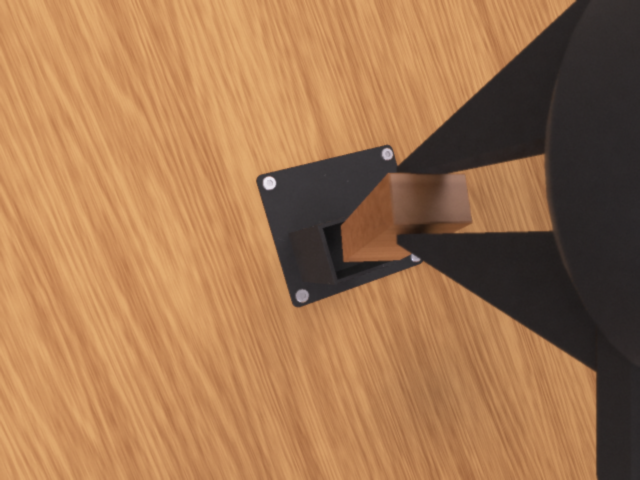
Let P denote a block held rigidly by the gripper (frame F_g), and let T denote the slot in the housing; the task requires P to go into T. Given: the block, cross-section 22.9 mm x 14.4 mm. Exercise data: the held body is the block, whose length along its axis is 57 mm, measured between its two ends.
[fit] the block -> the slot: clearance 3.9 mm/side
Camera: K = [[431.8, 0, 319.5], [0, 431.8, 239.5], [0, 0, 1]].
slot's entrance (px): [362, 243]
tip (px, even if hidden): [369, 243]
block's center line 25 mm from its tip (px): [391, 227]
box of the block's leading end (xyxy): [341, 226, 397, 260]
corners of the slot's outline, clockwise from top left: [322, 227], [386, 209], [399, 258], [337, 279]
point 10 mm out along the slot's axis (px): [373, 242]
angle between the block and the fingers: 17.7°
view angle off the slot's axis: 25.5°
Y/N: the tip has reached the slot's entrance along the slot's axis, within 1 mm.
no
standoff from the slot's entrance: 9.8 mm
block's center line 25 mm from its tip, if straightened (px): [402, 239]
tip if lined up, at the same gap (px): [373, 242]
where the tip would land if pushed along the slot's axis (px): [359, 244]
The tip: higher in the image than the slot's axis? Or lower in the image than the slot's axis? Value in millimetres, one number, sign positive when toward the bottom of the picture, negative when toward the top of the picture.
0.3
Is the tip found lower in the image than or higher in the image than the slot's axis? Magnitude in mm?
0.3 mm lower
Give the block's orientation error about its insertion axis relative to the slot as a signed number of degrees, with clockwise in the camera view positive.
15.9°
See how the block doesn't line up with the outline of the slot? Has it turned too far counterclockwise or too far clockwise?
clockwise
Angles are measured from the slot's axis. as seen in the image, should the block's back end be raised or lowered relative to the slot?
it should be lowered.
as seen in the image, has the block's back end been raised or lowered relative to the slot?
it's been raised.
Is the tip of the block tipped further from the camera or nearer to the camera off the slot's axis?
further
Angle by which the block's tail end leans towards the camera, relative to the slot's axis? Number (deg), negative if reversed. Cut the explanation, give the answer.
8.0
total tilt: 13.1°
